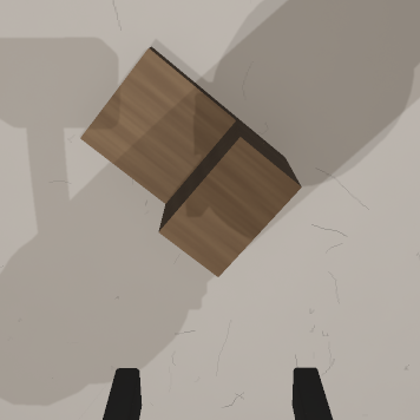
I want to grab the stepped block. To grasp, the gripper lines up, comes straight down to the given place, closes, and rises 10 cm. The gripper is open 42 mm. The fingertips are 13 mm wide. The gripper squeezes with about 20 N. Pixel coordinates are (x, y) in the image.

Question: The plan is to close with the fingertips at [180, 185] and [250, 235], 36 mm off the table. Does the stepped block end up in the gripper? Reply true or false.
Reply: true
